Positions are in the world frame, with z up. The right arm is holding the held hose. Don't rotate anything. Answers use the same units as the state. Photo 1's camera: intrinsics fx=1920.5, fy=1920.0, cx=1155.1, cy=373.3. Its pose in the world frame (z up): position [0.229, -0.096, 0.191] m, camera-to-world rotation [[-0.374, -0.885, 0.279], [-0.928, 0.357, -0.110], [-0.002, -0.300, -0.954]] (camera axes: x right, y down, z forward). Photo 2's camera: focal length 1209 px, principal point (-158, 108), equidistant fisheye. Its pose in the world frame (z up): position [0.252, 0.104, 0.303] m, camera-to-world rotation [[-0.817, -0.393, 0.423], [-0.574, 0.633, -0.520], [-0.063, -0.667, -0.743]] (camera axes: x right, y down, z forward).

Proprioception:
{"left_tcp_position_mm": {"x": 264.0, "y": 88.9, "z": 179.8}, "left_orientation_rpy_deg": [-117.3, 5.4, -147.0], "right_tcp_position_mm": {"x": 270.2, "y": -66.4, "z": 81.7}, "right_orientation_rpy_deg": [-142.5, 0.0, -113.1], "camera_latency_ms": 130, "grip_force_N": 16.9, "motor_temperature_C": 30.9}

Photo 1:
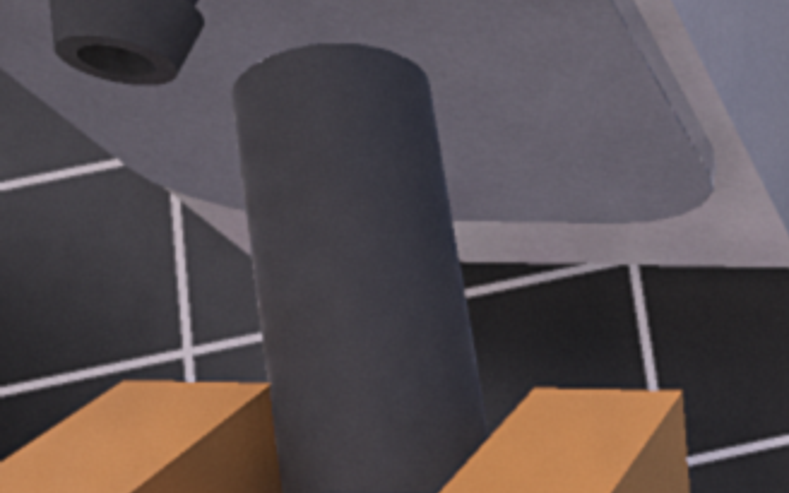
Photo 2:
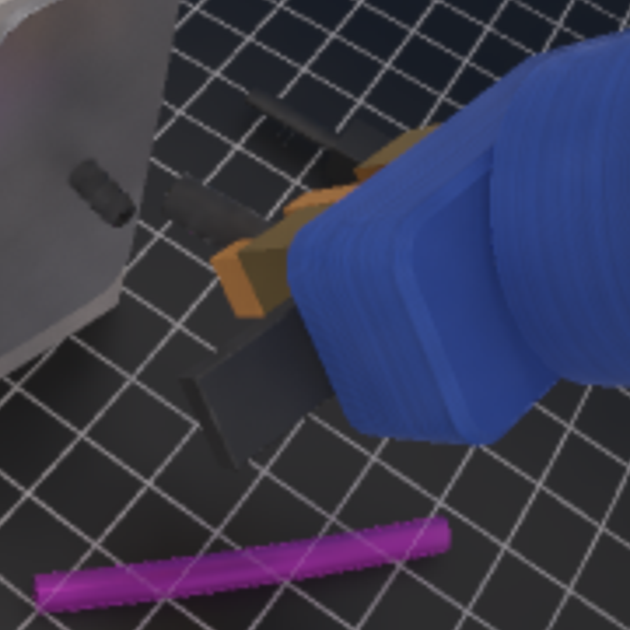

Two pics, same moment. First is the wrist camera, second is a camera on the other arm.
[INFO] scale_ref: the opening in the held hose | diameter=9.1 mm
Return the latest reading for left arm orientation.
[-117.3, 5.4, -147.0]
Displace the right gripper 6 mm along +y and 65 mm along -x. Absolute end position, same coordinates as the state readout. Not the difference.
{"x": 205.2, "y": -60.4, "z": 81.7}
